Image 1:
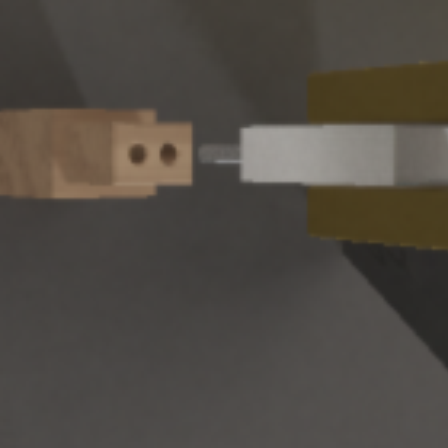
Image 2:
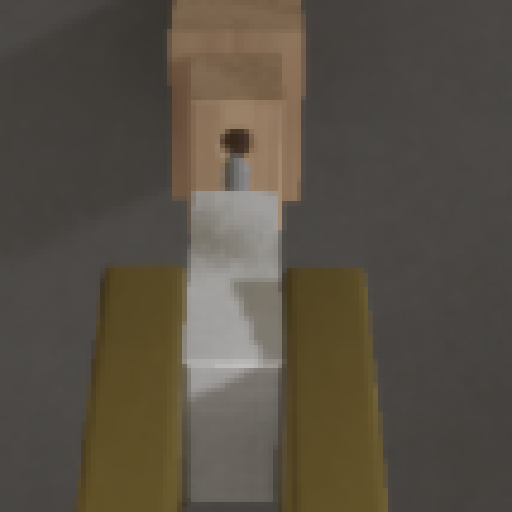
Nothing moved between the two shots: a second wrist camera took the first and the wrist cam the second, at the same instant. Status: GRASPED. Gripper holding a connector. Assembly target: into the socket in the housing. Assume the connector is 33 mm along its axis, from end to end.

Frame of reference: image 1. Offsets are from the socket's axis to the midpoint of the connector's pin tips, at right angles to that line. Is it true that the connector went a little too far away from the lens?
Yes
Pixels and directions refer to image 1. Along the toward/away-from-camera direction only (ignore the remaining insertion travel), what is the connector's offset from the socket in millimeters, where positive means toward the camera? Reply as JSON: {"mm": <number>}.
{"mm": -3}
